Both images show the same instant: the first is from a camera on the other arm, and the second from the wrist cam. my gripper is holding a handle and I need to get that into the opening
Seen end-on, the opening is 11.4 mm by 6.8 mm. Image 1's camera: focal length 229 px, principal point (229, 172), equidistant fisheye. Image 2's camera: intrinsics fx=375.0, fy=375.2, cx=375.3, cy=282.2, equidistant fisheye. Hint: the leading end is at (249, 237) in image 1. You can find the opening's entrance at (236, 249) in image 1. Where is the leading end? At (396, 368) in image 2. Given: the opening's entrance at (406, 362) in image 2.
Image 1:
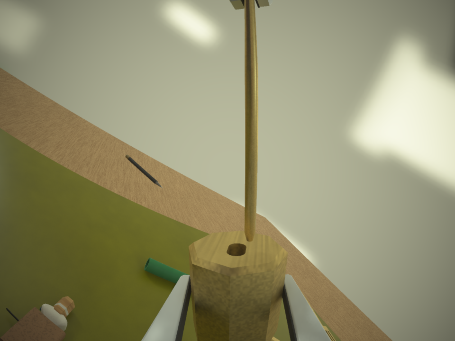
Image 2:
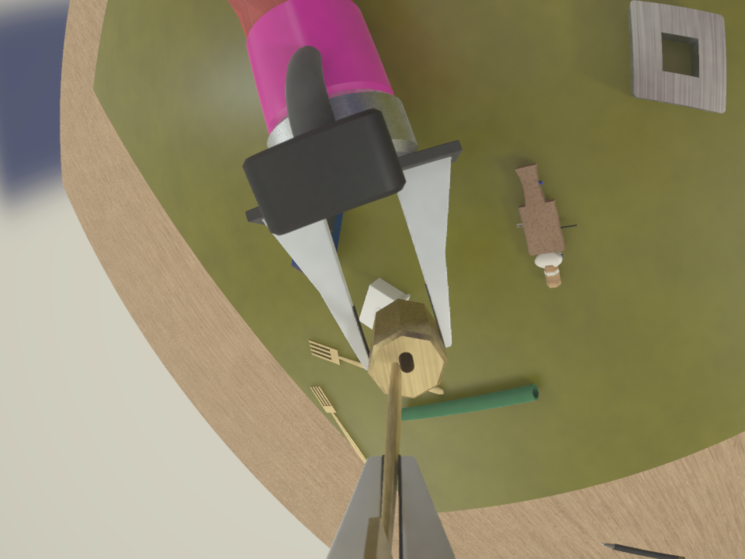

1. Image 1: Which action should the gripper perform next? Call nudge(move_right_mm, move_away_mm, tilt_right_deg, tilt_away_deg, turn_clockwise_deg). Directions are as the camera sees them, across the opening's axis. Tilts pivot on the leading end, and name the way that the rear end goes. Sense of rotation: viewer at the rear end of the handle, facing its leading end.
nudge(-4.6, 1.5, 1, 12, 2)
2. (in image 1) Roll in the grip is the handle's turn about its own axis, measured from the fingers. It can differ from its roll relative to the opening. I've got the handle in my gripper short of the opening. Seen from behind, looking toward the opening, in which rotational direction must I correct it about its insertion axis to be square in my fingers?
Clockwise
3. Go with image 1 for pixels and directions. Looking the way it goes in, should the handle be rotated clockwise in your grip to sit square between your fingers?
Yes
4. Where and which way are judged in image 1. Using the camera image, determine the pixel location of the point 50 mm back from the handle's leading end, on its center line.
(251, 87)
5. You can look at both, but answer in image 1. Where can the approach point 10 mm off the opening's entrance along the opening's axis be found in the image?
(237, 223)
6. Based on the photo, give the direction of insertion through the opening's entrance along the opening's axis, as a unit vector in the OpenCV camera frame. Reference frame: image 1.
[-0.01, 0.99, 0.10]
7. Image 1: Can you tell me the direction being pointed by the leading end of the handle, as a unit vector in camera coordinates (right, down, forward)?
[0.02, 0.95, 0.31]
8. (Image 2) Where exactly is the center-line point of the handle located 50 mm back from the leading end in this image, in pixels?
(394, 415)
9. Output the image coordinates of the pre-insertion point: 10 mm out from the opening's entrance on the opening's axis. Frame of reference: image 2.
(407, 373)
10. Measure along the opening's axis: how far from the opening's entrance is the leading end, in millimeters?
5 mm
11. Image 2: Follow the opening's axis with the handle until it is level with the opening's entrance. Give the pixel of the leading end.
(396, 362)
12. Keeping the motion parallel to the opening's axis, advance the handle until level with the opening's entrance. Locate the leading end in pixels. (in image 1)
(249, 251)
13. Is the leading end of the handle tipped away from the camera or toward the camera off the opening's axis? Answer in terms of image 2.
Away
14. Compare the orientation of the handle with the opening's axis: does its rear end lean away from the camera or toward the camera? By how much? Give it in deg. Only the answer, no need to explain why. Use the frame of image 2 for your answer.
Toward, 12.3 degrees
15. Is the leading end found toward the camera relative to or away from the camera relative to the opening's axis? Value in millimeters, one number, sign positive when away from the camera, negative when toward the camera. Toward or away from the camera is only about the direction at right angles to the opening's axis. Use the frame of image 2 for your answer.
-1
